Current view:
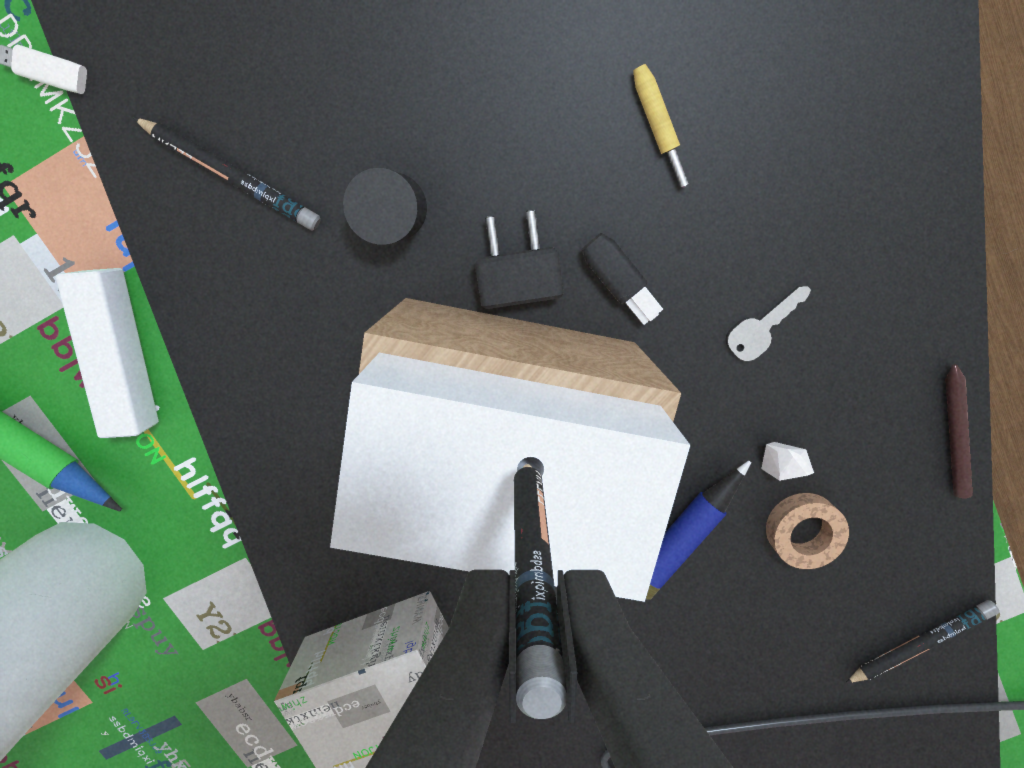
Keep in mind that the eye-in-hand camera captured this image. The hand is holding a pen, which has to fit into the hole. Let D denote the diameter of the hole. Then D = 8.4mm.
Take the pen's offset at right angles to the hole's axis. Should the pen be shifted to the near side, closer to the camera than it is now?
No
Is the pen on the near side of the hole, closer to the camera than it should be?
Yes
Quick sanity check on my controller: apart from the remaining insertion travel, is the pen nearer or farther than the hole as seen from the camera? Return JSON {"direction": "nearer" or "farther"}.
{"direction": "nearer"}
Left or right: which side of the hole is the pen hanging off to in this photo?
left
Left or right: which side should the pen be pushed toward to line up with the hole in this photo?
right
